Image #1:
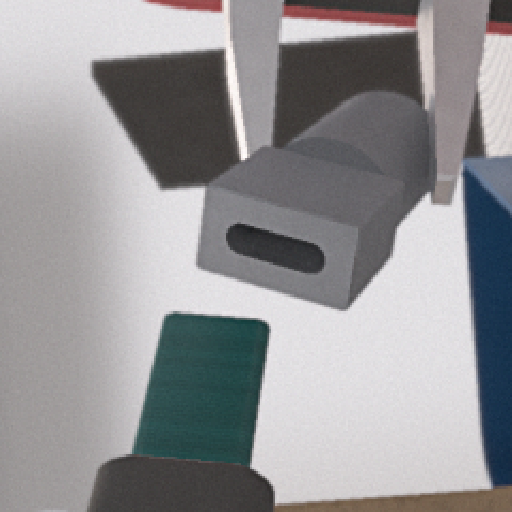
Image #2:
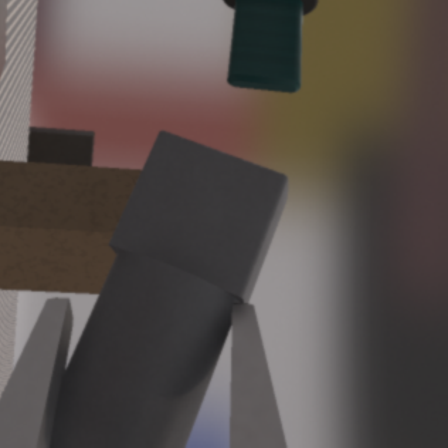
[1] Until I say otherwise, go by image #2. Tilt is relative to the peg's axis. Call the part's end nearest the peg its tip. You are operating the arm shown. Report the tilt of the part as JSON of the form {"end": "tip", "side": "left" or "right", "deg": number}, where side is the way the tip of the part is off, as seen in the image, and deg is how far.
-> {"end": "tip", "side": "right", "deg": 17}
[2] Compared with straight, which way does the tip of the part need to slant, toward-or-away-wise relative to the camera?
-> Away from the camera
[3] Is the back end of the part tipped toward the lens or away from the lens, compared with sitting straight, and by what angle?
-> Away from the lens, 21°
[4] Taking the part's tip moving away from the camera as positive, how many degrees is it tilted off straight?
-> -21°
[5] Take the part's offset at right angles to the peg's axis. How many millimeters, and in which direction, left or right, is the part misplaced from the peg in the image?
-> 5.2 mm, left
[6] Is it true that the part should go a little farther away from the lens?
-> No
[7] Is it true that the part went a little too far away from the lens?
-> Yes
